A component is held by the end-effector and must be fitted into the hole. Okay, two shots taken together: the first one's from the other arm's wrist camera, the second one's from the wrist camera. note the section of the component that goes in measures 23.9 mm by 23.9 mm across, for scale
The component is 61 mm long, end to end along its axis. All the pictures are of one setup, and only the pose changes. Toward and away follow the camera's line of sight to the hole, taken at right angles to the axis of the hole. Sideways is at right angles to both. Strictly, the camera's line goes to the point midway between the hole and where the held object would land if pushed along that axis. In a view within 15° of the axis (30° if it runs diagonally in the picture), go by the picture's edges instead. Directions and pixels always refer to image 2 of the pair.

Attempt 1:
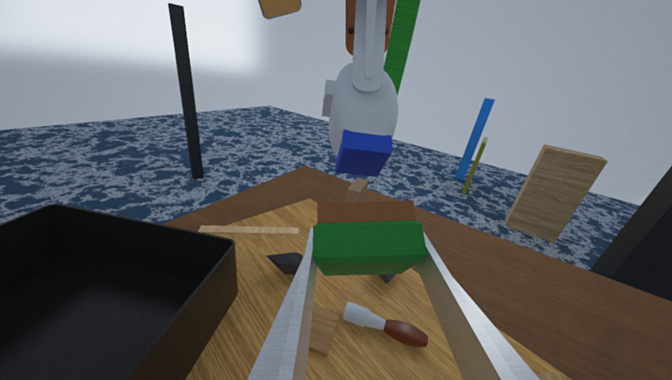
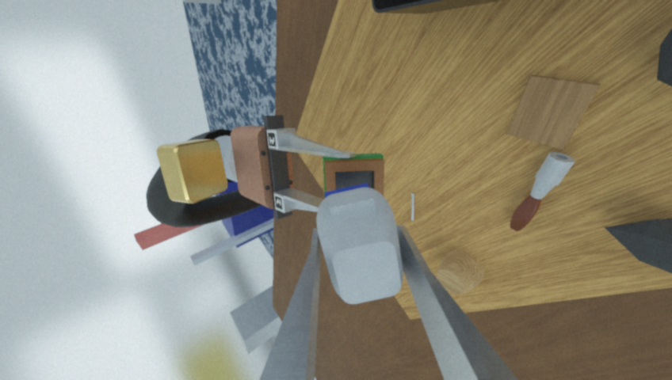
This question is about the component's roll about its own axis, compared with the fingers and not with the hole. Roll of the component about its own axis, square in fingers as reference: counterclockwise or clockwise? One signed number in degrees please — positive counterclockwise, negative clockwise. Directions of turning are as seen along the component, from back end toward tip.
10

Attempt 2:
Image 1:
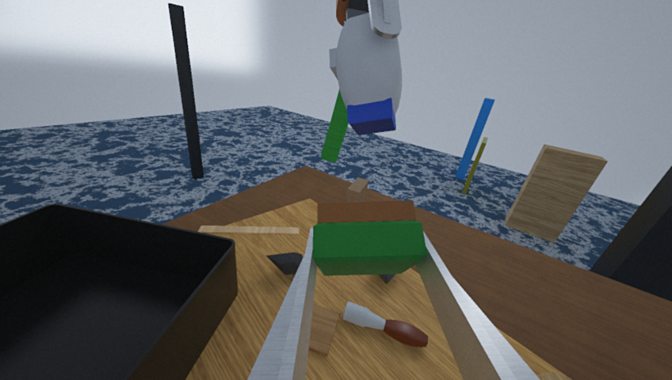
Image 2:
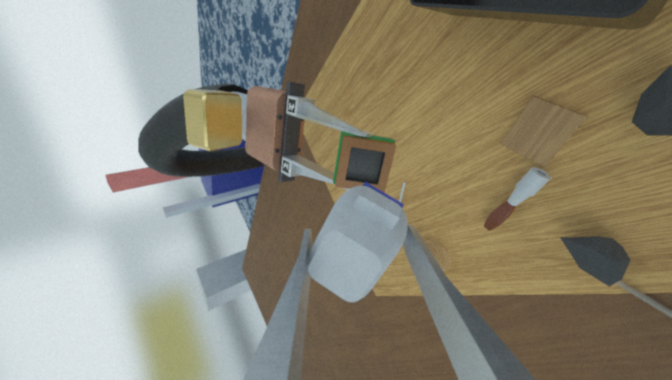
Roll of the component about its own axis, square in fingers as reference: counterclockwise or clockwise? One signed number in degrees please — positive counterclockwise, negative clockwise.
-29

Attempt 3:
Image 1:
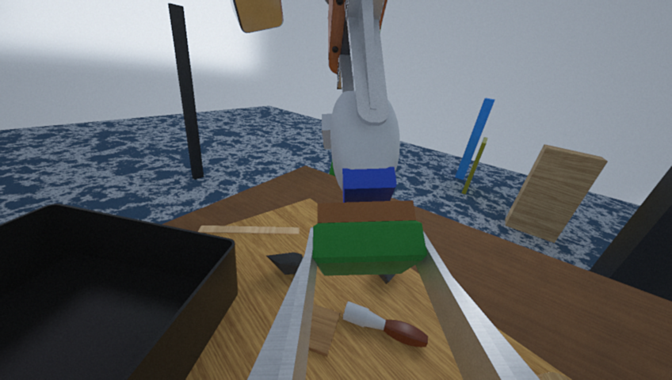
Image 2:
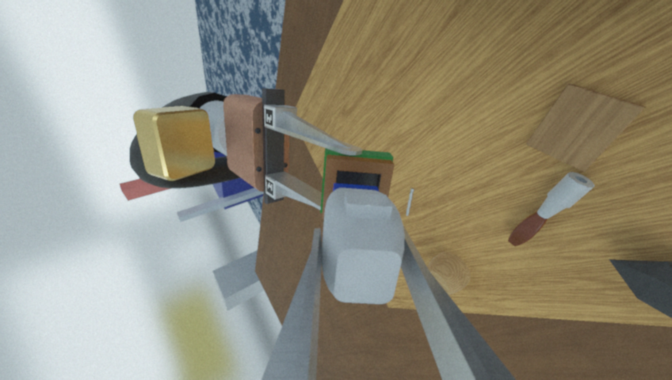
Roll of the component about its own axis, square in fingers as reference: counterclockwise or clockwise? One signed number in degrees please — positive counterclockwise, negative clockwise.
-7

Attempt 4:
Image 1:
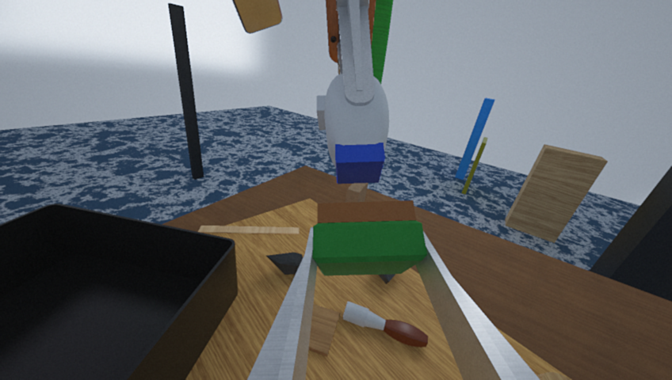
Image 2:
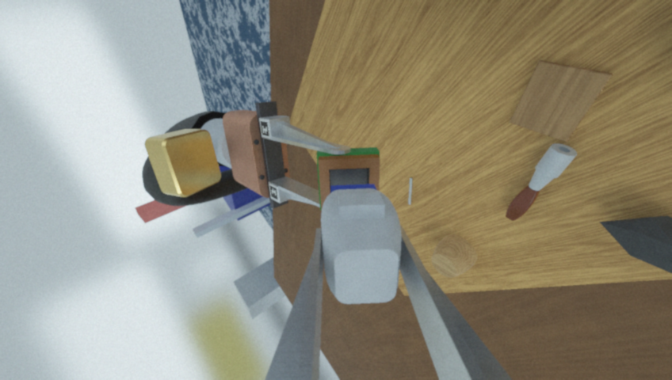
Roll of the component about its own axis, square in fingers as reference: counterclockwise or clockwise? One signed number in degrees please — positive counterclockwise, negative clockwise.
0

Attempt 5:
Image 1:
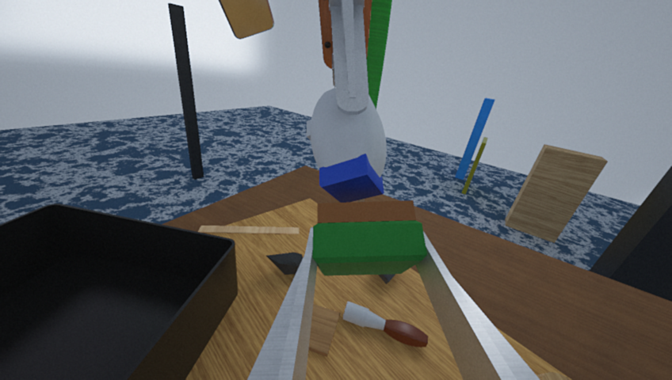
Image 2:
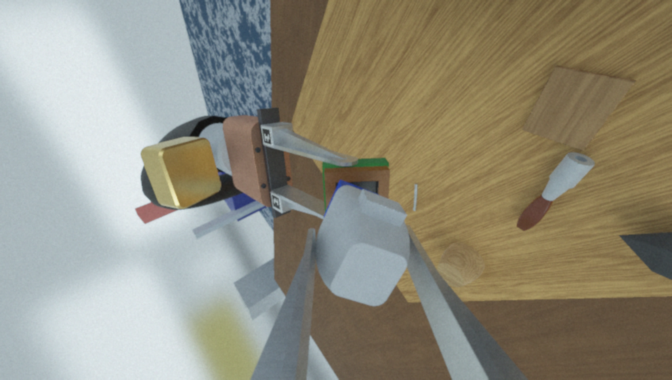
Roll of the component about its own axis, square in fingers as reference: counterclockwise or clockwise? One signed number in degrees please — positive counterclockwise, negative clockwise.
-25
